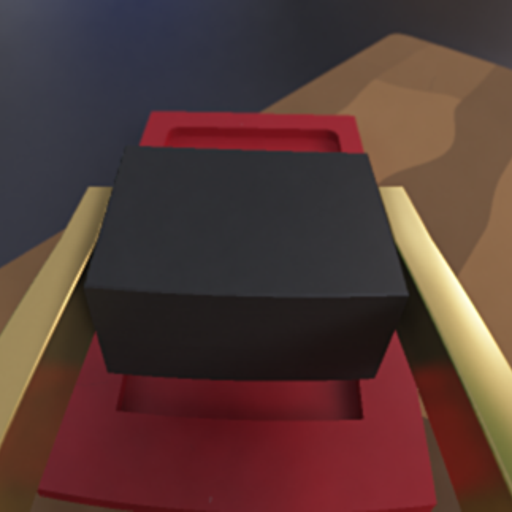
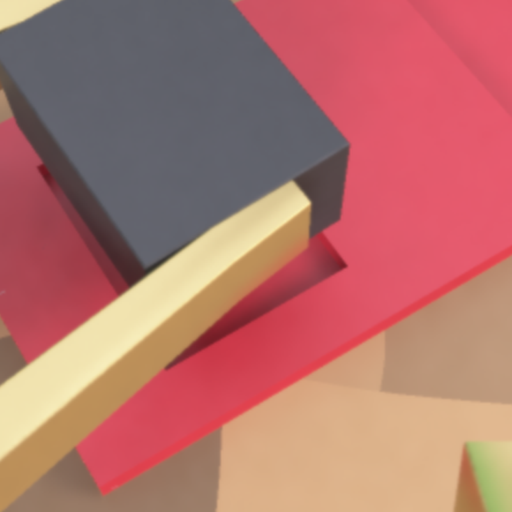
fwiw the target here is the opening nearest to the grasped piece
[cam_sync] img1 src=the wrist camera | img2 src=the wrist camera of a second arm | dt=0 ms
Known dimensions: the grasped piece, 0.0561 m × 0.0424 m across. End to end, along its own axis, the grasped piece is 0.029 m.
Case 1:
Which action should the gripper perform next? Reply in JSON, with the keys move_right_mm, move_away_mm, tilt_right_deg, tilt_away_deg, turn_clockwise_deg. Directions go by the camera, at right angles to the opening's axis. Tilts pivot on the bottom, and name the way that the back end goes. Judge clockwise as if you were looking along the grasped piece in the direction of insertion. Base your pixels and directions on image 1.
{"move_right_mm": 0.0, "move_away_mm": 1.5, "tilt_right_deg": -2, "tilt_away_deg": 1, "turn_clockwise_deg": 2}
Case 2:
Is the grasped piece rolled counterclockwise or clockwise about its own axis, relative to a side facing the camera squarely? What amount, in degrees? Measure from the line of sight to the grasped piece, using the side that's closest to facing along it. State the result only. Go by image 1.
Counterclockwise, 2°
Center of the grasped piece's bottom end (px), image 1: [242, 304]
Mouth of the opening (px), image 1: [242, 344]
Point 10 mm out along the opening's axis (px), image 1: [242, 321]
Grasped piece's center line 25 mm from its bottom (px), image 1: [246, 227]
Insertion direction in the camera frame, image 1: [0.00, 0.85, 0.53]
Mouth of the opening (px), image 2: [187, 215]
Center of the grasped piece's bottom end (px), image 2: [174, 172]
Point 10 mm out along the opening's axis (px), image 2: [184, 191]
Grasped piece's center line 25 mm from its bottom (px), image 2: [164, 103]
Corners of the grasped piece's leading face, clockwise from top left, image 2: [17, 126], [187, 29], [340, 220], [160, 332]
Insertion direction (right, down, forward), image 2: [0.05, 0.42, 0.91]
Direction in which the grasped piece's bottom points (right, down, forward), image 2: [0.05, 0.38, 0.92]
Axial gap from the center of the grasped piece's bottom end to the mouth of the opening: 18.8 mm
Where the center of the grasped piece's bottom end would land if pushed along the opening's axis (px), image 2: [181, 218]
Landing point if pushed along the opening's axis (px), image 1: [242, 349]
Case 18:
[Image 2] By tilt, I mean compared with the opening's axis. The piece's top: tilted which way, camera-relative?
Toward the camera.
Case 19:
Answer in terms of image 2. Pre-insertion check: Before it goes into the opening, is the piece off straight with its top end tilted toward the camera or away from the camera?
Its top end is tilted 3° toward the camera.
